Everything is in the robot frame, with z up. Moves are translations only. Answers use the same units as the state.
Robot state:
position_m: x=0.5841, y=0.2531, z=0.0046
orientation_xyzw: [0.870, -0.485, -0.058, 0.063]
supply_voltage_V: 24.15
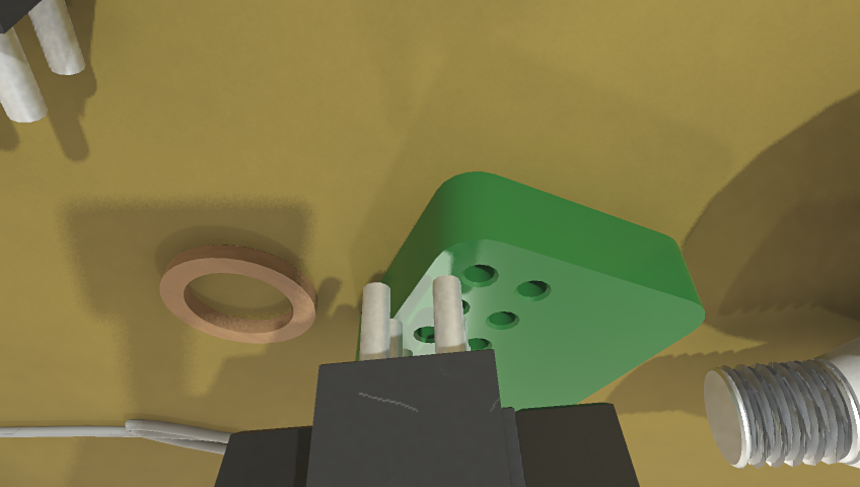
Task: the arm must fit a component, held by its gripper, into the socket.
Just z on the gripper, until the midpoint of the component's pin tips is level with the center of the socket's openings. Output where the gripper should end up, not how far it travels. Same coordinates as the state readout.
x=0.5841, y=0.2531, z=-0.0036
